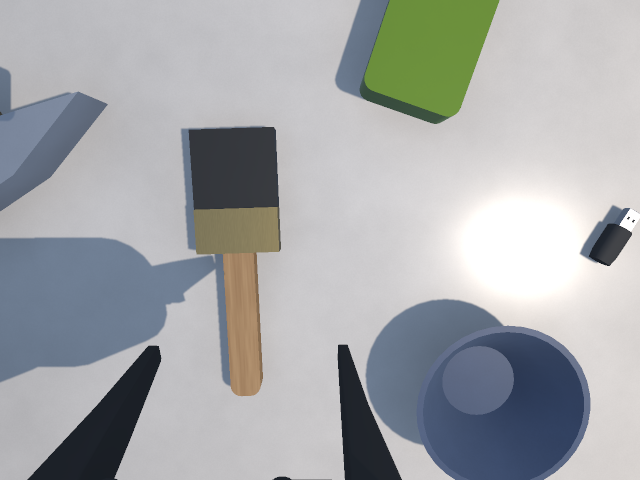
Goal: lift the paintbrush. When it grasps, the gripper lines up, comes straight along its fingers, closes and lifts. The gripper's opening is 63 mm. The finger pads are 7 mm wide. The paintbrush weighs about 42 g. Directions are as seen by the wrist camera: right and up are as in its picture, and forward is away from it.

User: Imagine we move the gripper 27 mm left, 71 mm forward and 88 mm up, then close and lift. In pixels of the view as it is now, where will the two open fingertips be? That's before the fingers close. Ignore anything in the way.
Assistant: (160, 147) and (280, 147)

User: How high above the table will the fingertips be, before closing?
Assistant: 30 mm

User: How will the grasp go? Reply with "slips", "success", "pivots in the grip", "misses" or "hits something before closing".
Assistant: misses

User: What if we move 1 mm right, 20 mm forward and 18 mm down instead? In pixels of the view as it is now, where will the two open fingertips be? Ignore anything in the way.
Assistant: (181, 383) and (338, 382)

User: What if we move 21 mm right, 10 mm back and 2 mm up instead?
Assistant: (211, 355) and (401, 354)
